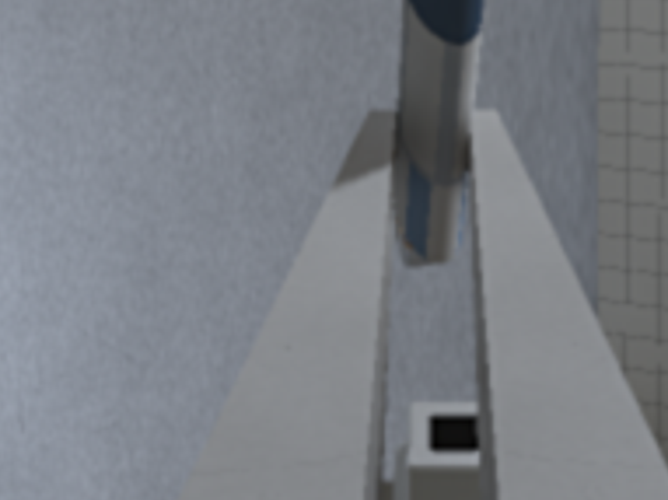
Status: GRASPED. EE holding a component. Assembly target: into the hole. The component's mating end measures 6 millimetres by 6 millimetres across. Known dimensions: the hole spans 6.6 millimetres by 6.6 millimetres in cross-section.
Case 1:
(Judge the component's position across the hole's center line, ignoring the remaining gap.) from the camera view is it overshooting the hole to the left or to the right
to the left
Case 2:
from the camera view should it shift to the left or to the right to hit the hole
to the right
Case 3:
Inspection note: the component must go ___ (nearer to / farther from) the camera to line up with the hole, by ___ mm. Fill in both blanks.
Nearer to, 1.7 mm
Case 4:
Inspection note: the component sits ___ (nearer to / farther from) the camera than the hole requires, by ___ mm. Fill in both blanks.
Farther from, 1.7 mm
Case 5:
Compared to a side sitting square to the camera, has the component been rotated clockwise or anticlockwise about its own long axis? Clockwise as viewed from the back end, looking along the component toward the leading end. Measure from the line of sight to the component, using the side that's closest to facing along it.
Anticlockwise
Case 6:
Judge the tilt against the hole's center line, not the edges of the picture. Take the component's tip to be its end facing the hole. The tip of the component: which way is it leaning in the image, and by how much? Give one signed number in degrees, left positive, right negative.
2°
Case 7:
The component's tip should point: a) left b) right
b
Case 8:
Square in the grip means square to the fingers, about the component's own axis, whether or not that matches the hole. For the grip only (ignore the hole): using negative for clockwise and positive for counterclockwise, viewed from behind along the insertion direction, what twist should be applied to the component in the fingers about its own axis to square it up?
-15°
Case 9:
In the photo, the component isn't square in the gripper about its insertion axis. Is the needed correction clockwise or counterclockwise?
Clockwise
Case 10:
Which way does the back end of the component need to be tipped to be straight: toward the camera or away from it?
The back end needs to be tipped away from the camera.
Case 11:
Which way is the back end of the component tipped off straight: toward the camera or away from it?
The back end is tipped toward the camera.
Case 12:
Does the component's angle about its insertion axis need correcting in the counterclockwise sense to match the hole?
No.
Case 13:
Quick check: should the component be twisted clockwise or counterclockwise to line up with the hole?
clockwise
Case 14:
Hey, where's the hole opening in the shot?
(455, 432)
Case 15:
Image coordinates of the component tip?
(424, 245)
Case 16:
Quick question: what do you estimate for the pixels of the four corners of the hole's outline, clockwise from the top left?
(427, 413), (481, 413), (483, 452), (427, 452)
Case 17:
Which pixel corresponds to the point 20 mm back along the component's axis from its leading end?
(433, 123)
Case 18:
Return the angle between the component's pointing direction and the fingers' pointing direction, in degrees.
68
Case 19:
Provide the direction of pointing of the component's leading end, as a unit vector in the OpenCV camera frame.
[-0.10, 0.73, 0.68]
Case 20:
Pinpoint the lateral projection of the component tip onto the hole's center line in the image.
(461, 255)
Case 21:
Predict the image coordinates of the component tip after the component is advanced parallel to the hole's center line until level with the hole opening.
(420, 422)
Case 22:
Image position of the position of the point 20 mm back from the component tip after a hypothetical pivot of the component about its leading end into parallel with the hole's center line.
(428, 94)
